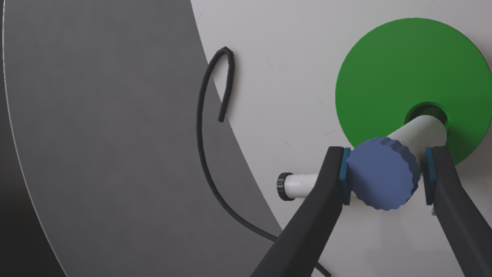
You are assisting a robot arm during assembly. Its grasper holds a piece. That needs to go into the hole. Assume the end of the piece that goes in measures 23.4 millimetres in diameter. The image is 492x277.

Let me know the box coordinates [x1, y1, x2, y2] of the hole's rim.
[407, 105, 448, 144]
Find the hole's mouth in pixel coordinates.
(428, 125)
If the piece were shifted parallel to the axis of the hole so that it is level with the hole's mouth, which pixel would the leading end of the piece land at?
(427, 132)
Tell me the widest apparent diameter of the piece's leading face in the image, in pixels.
37
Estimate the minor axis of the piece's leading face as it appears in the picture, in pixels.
34
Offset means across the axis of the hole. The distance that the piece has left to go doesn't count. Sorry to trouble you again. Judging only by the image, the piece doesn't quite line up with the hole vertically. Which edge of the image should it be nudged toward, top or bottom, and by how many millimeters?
Top, 5 mm
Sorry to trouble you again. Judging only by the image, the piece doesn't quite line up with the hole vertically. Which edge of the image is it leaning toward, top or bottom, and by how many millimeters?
Bottom, 5 mm
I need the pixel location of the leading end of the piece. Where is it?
(427, 134)
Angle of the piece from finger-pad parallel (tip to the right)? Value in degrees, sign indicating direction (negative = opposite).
25
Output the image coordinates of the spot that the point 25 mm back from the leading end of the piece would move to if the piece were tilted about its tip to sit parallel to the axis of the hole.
(425, 148)
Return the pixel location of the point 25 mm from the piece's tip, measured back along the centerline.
(411, 148)
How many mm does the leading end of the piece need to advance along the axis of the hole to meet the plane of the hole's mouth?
Hard to tell when looking along the axis: about 0 to 13 mm. A side view would help.
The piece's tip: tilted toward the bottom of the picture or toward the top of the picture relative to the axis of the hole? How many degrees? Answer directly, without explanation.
1 degree up
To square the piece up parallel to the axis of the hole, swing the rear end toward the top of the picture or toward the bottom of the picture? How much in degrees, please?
1 degree up
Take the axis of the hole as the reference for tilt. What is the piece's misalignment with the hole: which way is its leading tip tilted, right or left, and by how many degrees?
Right, 16 degrees
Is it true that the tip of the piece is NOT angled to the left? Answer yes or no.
yes
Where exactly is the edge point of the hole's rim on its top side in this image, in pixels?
(428, 104)
